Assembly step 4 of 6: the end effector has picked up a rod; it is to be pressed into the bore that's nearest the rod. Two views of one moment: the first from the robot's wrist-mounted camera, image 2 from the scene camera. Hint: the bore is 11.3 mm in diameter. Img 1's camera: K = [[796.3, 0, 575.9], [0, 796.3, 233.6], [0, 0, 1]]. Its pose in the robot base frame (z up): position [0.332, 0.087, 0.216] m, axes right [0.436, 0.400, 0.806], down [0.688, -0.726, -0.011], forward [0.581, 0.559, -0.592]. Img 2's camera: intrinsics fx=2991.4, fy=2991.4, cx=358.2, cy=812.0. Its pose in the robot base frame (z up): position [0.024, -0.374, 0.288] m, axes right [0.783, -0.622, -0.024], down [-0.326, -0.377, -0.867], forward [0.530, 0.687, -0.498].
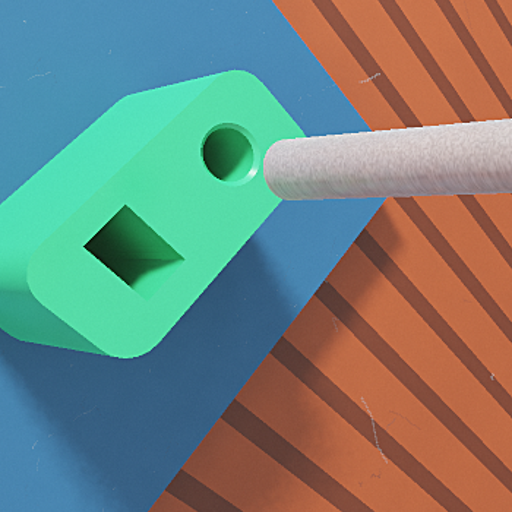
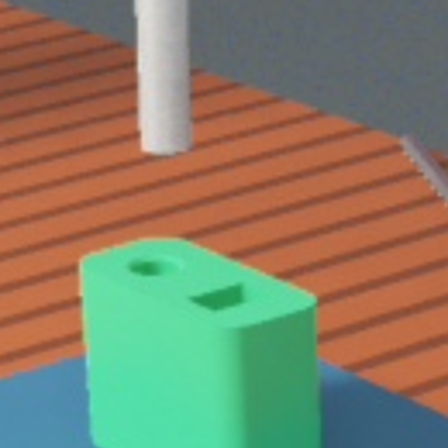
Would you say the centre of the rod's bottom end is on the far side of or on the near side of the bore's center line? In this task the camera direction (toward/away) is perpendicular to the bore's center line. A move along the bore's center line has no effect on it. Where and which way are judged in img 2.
near side
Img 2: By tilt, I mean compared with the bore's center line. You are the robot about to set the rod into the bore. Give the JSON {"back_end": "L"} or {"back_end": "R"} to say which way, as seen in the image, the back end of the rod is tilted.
{"back_end": "R"}
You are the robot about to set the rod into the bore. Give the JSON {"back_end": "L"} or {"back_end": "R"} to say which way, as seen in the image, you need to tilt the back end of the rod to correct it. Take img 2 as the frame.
{"back_end": "L"}
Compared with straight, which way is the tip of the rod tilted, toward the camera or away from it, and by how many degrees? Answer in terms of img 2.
Toward the camera, 5°
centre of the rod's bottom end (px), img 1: (288,170)
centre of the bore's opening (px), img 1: (231,154)
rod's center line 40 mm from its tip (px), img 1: (464,159)
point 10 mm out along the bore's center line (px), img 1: (258,151)
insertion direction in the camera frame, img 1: [-0.81, 0.01, 0.59]
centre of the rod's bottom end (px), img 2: (166,147)
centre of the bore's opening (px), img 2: (155,265)
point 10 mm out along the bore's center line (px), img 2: (152,222)
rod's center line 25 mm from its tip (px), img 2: (162,30)
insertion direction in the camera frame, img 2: [0.02, 0.87, 0.50]
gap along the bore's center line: 29 mm
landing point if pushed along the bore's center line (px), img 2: (173,275)
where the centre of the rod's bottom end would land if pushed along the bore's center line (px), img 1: (203,178)
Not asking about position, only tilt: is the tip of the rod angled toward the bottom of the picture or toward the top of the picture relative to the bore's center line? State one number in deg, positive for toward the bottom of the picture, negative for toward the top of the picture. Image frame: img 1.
-2
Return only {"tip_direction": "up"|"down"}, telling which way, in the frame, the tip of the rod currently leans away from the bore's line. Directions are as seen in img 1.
{"tip_direction": "up"}
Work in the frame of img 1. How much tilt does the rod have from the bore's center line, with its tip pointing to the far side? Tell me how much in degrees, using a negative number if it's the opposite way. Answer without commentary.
-5
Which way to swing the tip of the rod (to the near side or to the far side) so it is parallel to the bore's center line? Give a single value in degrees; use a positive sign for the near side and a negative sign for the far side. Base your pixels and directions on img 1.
-5
